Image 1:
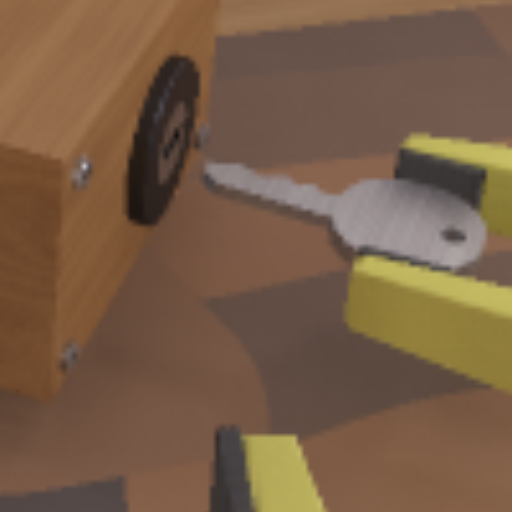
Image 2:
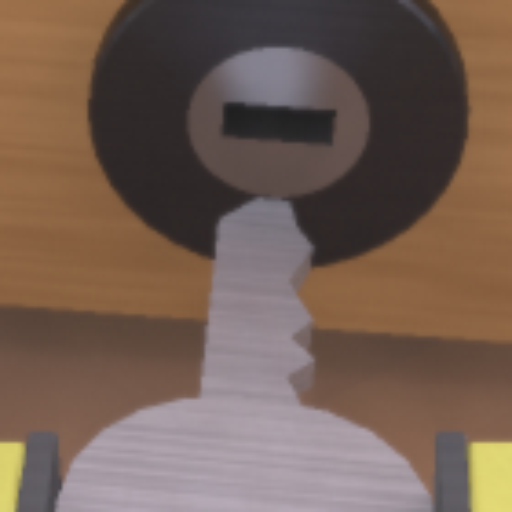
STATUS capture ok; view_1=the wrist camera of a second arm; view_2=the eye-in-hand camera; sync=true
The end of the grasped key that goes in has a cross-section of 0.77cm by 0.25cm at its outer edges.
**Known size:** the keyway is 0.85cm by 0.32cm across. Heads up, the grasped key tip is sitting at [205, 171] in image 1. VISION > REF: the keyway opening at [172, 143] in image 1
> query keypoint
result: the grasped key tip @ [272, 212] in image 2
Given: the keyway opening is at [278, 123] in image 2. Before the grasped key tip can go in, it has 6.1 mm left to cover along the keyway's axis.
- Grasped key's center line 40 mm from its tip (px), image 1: [443, 242]
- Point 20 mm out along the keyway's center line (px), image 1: [289, 173]
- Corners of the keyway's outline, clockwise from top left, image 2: [224, 101], [336, 110], [332, 145], [221, 136]
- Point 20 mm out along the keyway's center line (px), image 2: [273, 288]
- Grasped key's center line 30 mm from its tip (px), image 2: [249, 503]
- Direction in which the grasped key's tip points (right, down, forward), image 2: [0.03, -0.58, 0.81]
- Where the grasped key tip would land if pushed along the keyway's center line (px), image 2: [273, 164]
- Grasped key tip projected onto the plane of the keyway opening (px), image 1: [170, 162]
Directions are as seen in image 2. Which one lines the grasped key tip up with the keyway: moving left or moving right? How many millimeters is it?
Right, 0.2 mm
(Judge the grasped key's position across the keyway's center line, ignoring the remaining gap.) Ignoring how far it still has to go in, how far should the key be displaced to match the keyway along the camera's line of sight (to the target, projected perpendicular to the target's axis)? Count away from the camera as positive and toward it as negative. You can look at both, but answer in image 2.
-3.9 mm
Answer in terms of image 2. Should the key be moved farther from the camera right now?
No
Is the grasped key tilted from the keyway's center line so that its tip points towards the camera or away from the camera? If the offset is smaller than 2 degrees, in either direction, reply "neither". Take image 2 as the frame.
neither
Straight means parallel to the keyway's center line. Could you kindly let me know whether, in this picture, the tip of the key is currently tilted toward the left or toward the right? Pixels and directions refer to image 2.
The tip is tilted toward the right.
